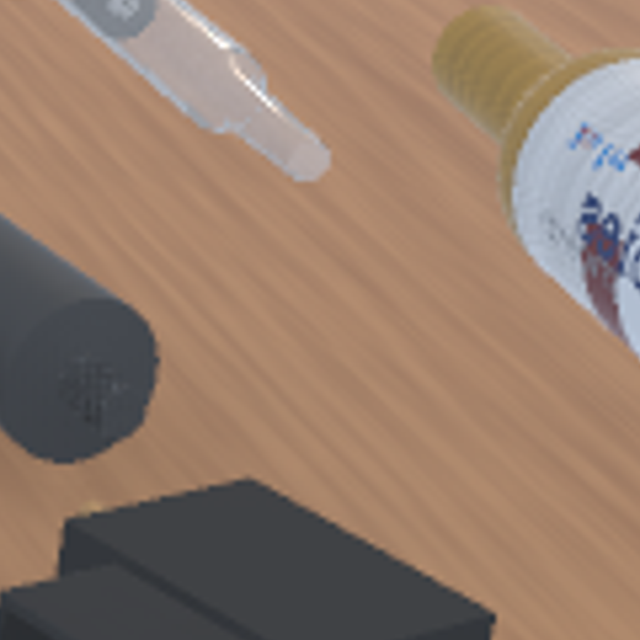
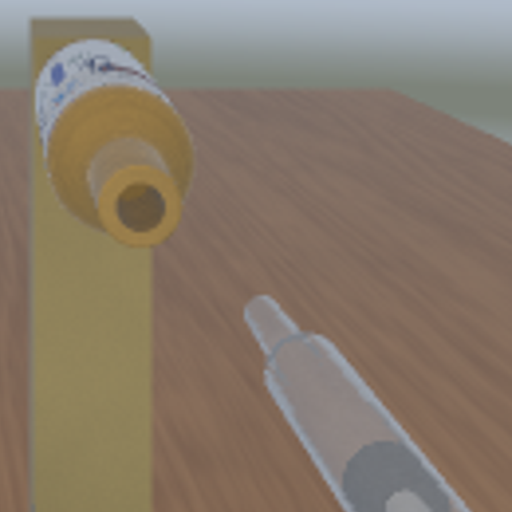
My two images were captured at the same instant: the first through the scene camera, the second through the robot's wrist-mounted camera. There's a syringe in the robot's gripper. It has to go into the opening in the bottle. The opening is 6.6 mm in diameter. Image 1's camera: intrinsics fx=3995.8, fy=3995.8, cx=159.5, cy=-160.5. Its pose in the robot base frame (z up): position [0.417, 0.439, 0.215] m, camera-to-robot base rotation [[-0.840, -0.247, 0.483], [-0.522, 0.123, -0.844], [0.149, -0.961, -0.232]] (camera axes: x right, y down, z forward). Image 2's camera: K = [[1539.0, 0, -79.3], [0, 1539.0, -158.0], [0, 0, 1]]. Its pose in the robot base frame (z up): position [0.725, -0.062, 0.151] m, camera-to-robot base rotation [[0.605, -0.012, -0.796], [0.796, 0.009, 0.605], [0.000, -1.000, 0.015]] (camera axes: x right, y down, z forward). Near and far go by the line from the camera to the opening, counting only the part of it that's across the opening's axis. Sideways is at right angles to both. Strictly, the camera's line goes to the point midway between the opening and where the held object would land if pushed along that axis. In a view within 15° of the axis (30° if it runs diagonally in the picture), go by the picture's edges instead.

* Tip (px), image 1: [309, 161]
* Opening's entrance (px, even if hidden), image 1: [482, 56]
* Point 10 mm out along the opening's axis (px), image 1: [445, 25]
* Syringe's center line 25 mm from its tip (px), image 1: [217, 83]
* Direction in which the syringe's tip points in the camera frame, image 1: [0.36, 0.26, -0.90]
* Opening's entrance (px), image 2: [140, 207]
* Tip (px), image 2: [261, 312]
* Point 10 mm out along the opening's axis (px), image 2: [148, 225]
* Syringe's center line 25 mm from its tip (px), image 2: [309, 379]
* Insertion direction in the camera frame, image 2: [0.05, 0.01, 1.00]
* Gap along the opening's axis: 3.1 mm
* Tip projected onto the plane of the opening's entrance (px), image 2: [257, 305]
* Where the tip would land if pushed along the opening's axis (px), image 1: [320, 171]
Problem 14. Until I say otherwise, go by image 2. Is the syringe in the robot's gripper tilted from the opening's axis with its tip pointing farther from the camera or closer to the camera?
Closer
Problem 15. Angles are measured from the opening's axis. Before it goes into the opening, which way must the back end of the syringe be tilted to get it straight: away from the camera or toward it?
The back end must be tilted 2.0° toward the camera.
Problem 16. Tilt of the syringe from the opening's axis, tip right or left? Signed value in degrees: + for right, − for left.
-2.0
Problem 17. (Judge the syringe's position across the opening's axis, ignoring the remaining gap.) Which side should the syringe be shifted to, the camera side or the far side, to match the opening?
The camera side, 18.5 mm.
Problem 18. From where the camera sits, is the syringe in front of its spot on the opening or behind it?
behind
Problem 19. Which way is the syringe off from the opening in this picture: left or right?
right
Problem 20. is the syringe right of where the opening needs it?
yes
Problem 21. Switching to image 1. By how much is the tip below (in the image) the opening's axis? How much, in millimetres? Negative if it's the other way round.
10.3
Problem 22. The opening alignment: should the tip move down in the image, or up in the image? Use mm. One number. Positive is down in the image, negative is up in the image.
-10.3
